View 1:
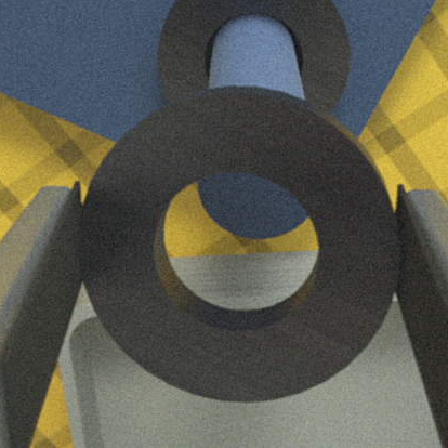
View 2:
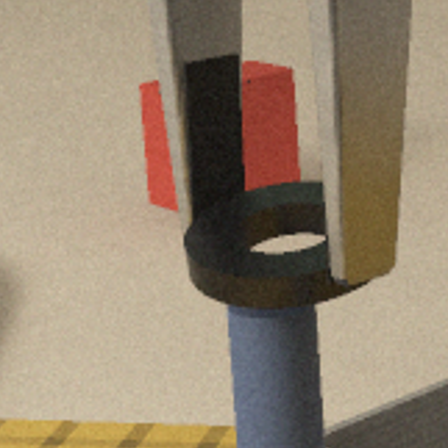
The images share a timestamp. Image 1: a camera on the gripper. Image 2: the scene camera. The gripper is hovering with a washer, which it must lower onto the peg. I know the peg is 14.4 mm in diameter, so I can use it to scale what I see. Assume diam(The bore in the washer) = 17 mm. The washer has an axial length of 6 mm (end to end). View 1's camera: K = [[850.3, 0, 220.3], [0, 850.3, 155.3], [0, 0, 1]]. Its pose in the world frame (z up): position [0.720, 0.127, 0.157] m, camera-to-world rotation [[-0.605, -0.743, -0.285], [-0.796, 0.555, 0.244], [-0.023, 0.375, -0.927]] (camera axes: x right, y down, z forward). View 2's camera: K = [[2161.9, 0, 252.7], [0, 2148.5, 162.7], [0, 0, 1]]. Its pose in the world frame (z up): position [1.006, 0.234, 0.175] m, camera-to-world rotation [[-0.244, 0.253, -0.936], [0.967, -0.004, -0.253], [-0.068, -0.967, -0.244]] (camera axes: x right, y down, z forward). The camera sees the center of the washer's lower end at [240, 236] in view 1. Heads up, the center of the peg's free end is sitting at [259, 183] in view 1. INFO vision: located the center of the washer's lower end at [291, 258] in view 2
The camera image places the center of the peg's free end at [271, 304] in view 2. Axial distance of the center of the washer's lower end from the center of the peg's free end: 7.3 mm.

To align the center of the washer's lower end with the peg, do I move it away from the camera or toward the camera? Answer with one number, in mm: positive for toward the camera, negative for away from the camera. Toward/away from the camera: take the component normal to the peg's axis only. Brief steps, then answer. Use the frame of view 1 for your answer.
View 1: leading end at [240, 236], peg at [259, 183]
View 2: leading end at [291, 258], peg at [271, 304]
Let g be the gap along the axis, d the offset away from view 1's camera, and s the offset to the right in view 1
s ≈ -2.2 mm
In view 1 it looks 5.7 mm out along the axis: 0.41 g + 0.91 d + 0.03 s = 5.7
In view 2 it looks 7.0 mm out along the axis: 0.95 g + 0.2 d + 0.24 s = 7.0
Solving: g = 7.3 mm, d = 3.1 mm
=> 3.1
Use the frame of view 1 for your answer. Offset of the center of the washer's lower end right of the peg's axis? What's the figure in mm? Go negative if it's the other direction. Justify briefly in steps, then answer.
Leading end at [240, 236], peg at [259, 183]
Gap along the axis ≈ 7.3 mm
Pushed straight on, it lands at [240, 207]
Its miss has a component of 18.9 px left
Scale that way ≈ 8.63 px/mm
Offset = 18.9 / 8.63 = 2.2 mm
=> -2.2
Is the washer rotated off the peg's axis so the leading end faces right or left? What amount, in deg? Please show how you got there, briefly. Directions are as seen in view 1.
Leading end at [240, 236]
10 mm back along its center line: [230, 267]
If it were straight, that would be at [240, 284]
The difference has a component of 9.9 px left
At about 10.25 px/mm, that's 9.9 / 10.25 = 1.0 mm
Its tail end leans asin(1.0 / 10) = 6° that way, so its leading end points right
=> right, 6°
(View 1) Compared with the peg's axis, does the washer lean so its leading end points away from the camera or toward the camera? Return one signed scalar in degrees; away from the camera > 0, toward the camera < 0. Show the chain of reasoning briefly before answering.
Leading end at [240, 236]
10 mm back along its center line: [230, 267]
If it were straight, that would be at [240, 284]
The difference has a component of 15.9 px toward the camera
At about 8.96 px/mm, that's 15.9 / 8.96 = 1.8 mm
Its tail end leans asin(1.8 / 10) = 10° that way, so its leading end points away from the camera
=> 10
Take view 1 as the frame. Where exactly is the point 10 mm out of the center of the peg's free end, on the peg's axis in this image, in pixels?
[261, 222]
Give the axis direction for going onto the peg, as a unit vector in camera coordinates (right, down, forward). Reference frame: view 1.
[0.02, -0.37, 0.93]
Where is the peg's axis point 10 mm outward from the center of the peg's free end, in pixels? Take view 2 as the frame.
[267, 244]
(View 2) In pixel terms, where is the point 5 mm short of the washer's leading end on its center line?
[287, 231]
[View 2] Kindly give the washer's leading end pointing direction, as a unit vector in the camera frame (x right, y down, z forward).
[0.14, 0.90, 0.42]
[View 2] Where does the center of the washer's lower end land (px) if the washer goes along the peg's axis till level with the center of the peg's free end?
[294, 301]
